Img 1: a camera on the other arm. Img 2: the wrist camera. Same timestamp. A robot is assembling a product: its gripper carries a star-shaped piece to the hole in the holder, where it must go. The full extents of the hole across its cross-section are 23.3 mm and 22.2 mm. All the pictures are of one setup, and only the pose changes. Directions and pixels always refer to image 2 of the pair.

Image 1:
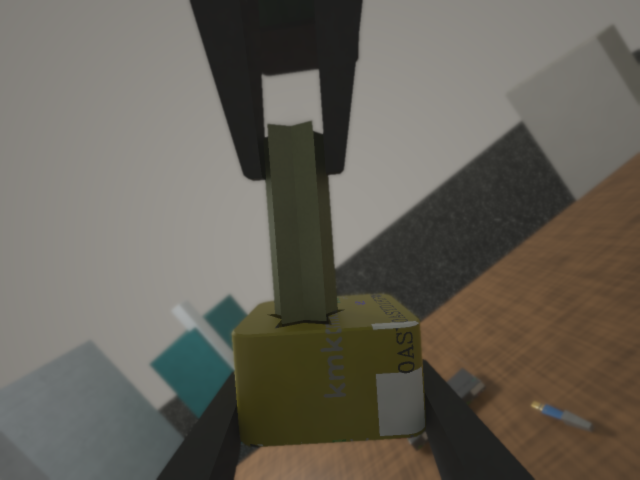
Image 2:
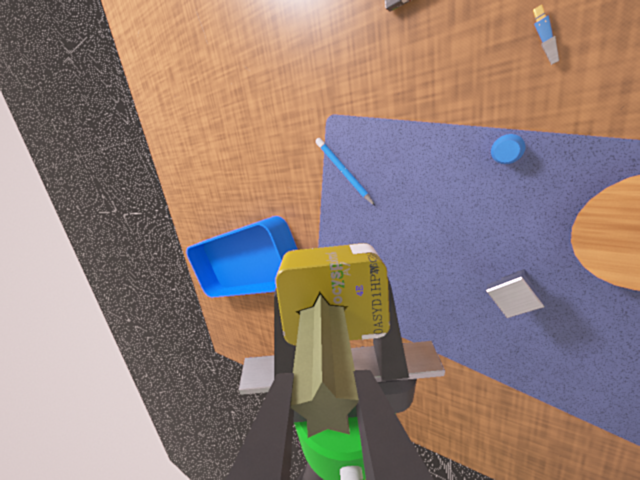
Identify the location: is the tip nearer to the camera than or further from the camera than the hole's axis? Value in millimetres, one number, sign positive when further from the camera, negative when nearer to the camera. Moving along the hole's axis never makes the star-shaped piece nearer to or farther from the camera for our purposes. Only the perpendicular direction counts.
-0.7
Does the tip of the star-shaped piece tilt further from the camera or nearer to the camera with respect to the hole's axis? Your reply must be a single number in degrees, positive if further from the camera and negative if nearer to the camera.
0

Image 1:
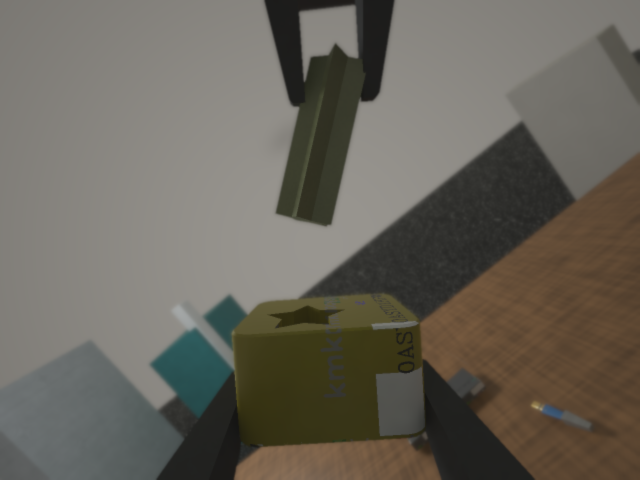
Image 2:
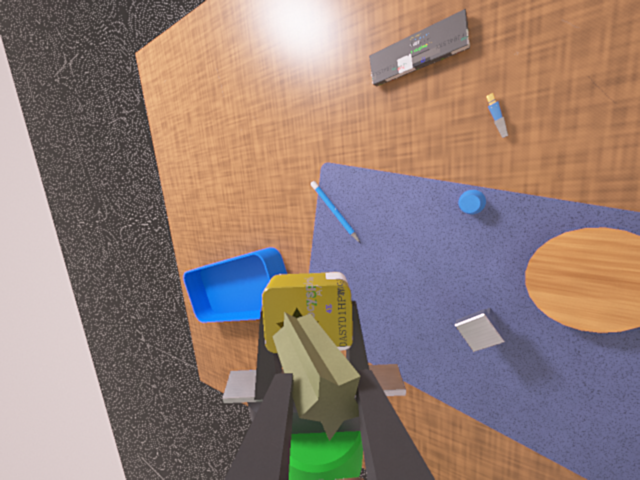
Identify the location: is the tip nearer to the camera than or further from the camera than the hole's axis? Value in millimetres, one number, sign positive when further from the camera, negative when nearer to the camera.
-11.7
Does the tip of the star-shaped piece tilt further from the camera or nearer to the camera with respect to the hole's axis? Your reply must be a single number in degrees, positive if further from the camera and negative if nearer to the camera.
+5

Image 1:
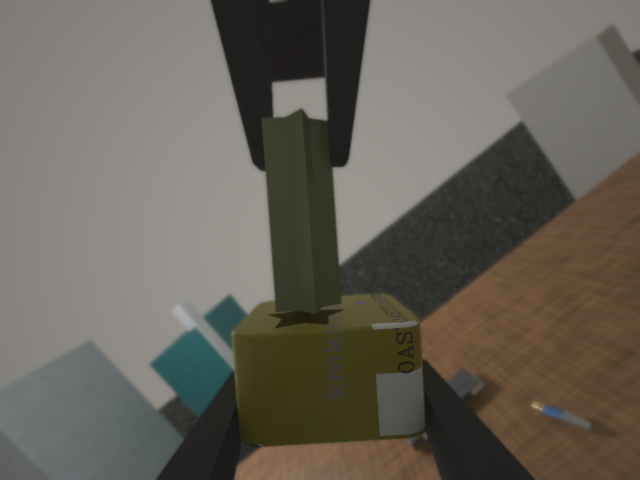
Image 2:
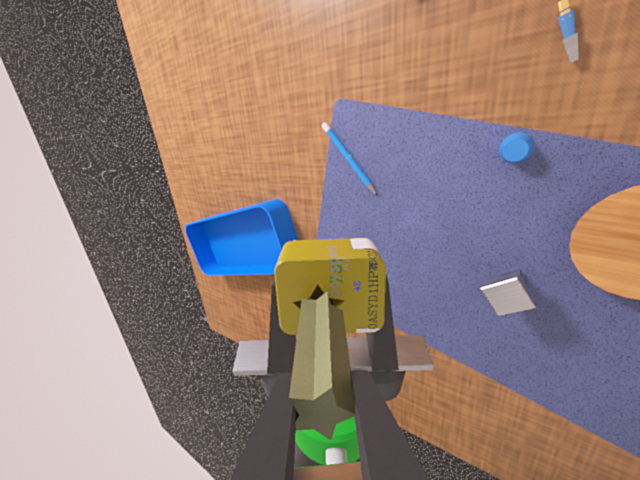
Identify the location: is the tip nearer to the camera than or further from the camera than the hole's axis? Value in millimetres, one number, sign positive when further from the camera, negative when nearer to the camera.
-0.8
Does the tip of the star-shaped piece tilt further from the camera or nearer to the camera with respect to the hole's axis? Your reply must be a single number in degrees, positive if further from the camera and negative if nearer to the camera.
0
